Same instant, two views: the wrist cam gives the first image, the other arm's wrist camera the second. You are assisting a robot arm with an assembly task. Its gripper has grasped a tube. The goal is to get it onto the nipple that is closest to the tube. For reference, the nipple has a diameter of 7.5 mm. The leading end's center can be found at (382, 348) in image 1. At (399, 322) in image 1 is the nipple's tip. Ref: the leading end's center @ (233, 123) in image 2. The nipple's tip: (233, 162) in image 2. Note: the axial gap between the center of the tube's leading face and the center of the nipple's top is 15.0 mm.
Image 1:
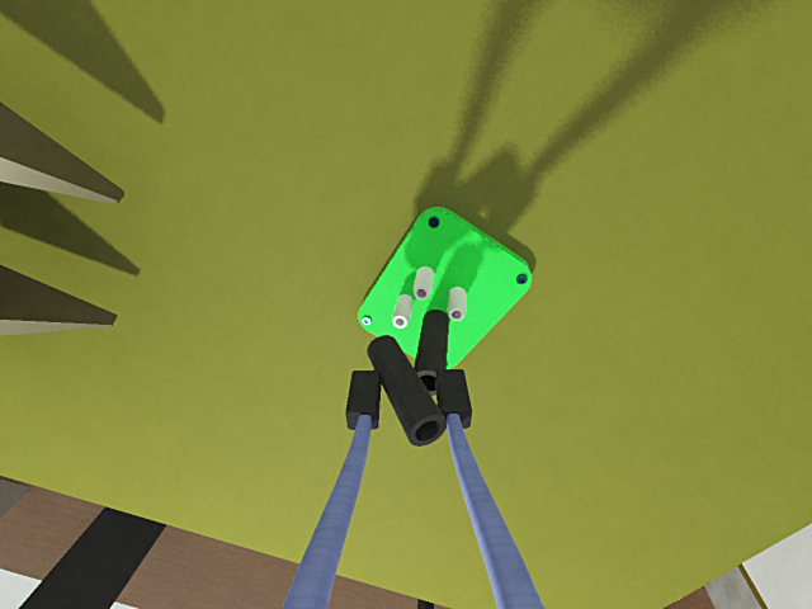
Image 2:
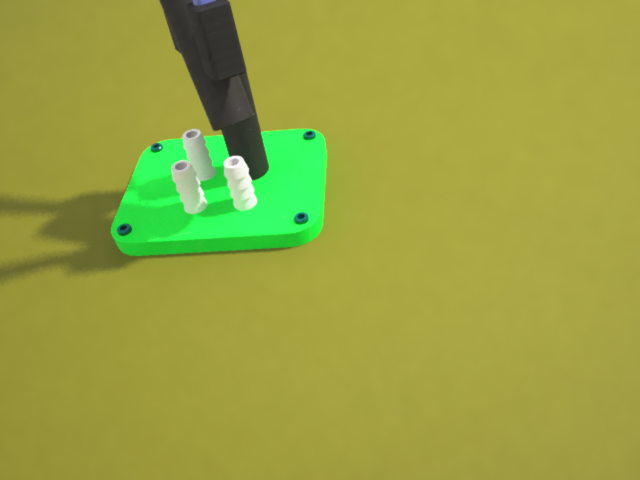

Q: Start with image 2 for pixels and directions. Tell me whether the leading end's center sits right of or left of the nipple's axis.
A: Right

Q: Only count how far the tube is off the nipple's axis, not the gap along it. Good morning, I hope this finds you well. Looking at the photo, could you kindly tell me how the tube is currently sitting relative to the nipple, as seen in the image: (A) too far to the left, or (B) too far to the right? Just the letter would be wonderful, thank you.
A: B

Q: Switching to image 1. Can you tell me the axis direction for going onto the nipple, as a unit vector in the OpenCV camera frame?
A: [0.14, -0.51, 0.85]

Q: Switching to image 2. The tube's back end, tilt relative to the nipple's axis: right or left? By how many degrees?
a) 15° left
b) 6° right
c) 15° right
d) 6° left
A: d

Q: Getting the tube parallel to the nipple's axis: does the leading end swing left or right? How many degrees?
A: Left, 6°

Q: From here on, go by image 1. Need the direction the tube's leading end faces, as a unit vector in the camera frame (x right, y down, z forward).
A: [-0.37, -0.48, 0.79]

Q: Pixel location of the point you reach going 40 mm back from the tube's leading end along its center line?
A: (426, 429)

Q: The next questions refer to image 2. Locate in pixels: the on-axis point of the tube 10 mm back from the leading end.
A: (219, 88)

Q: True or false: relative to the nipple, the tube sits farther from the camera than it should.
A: False

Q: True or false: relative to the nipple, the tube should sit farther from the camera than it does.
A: True

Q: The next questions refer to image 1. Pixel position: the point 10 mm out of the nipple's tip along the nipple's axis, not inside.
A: (395, 336)

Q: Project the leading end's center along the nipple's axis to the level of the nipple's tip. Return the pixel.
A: (389, 325)

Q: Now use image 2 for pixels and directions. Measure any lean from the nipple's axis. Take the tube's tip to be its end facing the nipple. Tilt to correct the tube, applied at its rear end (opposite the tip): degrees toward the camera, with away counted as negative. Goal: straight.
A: 29°

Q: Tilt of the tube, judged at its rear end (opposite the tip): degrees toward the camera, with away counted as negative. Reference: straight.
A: -29°

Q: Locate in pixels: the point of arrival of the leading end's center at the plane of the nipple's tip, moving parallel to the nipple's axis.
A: (245, 166)

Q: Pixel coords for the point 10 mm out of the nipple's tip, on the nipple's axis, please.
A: (225, 134)
